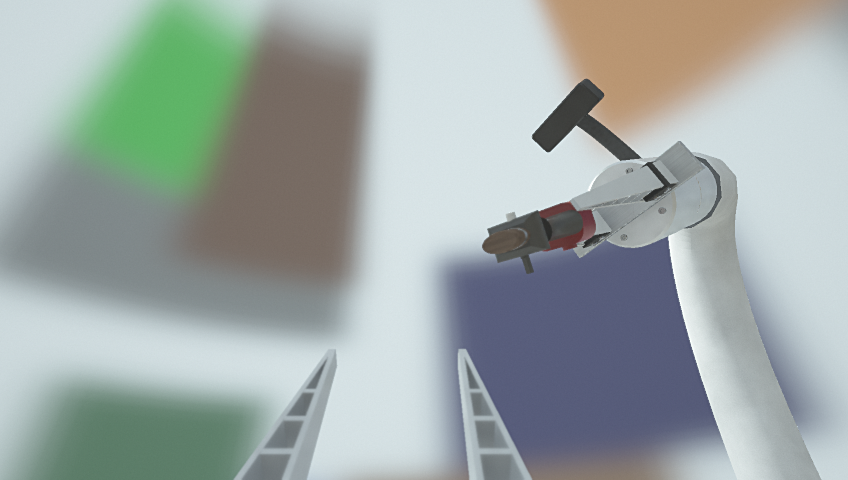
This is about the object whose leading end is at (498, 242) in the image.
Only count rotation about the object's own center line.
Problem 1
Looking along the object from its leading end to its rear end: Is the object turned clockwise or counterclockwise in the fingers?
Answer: Clockwise

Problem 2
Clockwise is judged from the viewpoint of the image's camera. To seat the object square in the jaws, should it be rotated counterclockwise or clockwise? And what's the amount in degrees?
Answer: Counterclockwise, 19.7°
